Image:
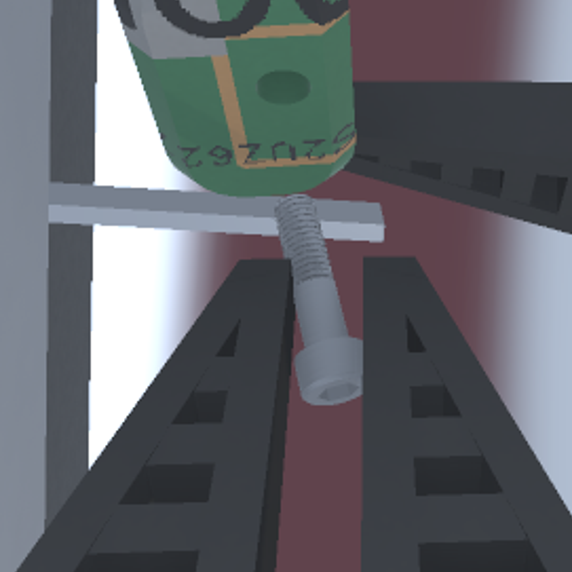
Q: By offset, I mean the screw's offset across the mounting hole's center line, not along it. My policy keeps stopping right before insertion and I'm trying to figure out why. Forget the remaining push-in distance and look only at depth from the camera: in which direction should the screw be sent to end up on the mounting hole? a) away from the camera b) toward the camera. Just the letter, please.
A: b
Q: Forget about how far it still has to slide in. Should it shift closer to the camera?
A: Yes
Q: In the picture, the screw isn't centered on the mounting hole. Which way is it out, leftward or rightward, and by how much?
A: Rightward, 0.6 mm
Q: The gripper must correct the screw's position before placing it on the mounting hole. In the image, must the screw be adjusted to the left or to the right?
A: To the left
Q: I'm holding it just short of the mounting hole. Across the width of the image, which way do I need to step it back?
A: To the left.
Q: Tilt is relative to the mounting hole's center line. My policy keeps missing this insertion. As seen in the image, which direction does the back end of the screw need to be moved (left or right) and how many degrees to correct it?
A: Left, 10 degrees
